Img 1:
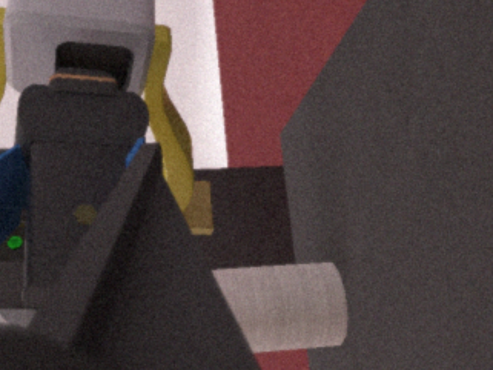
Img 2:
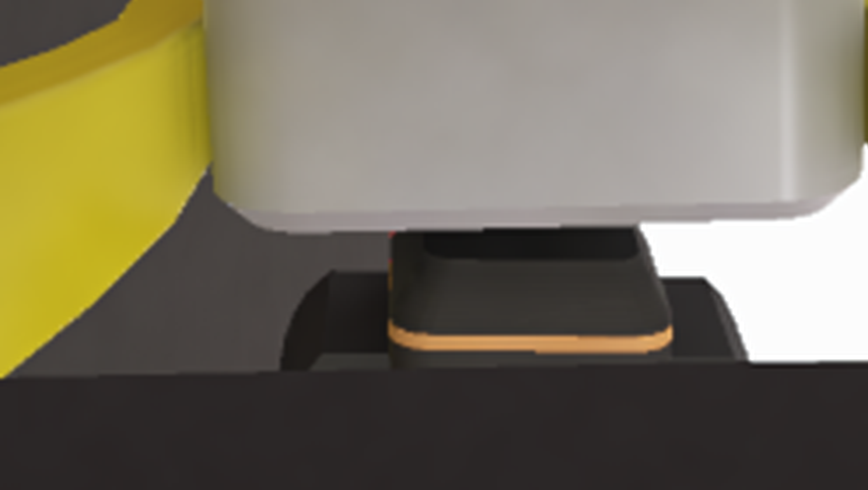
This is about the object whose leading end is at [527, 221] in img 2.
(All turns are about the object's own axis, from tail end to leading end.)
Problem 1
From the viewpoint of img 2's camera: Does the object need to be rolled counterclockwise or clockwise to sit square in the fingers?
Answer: Clockwise
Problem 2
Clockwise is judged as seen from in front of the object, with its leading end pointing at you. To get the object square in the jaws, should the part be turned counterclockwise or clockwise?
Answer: Clockwise
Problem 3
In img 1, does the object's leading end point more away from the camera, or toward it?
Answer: Away
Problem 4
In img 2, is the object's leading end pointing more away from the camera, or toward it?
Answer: Toward
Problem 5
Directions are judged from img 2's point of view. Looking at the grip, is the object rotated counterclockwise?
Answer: Yes
